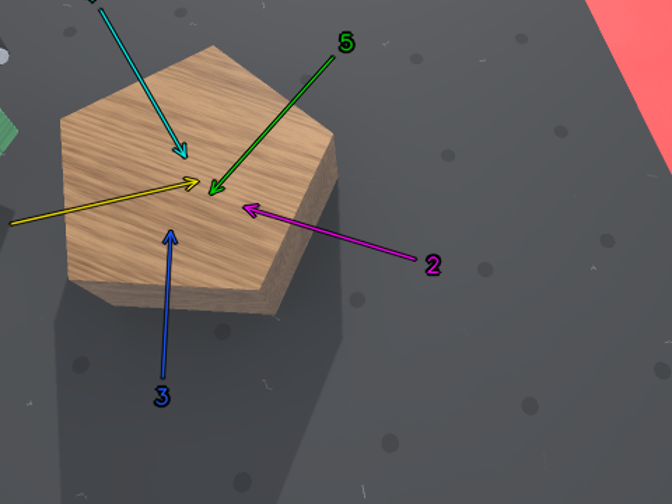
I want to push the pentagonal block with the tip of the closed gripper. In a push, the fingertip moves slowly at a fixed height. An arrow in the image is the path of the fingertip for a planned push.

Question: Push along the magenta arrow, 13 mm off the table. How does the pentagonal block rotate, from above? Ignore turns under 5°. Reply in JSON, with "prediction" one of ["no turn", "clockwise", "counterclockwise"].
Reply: {"prediction": "no turn"}
